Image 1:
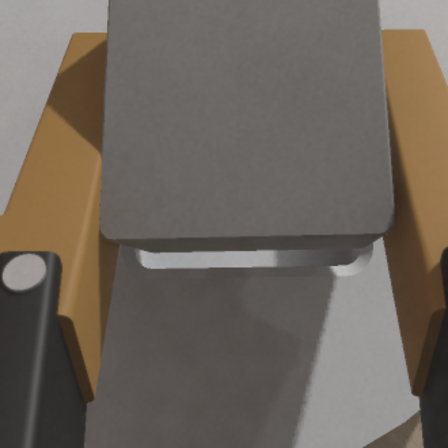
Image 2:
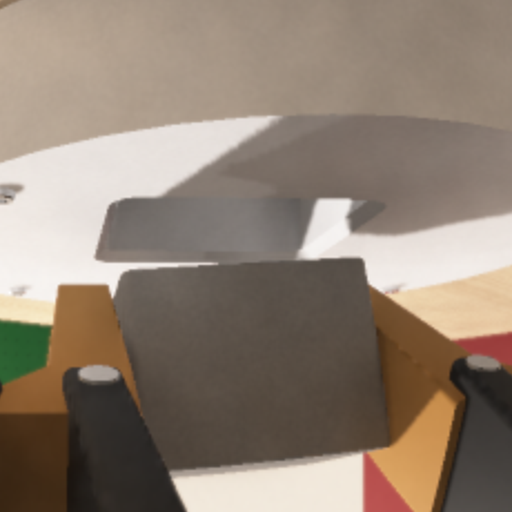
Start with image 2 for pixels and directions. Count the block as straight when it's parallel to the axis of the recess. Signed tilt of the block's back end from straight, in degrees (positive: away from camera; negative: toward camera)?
-5°
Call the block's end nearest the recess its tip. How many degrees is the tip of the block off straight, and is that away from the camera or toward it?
5°, away from the camera
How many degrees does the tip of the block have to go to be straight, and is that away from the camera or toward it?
5°, toward the camera
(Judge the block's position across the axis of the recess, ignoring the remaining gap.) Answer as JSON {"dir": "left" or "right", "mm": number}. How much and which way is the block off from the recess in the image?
{"dir": "left", "mm": 1}
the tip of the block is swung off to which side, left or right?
left
